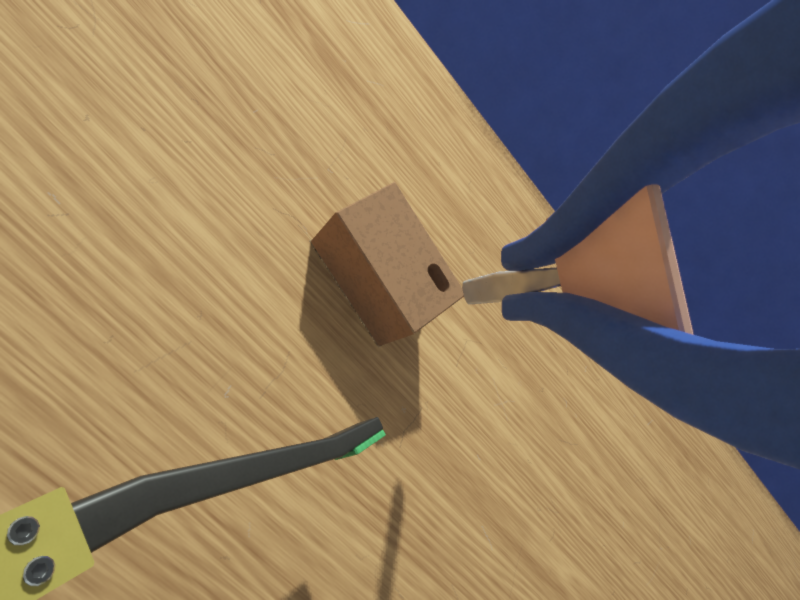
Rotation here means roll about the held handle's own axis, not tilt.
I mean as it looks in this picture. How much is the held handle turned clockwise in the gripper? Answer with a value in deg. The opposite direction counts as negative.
-13

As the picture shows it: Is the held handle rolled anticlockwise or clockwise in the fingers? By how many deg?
anticlockwise, 13°
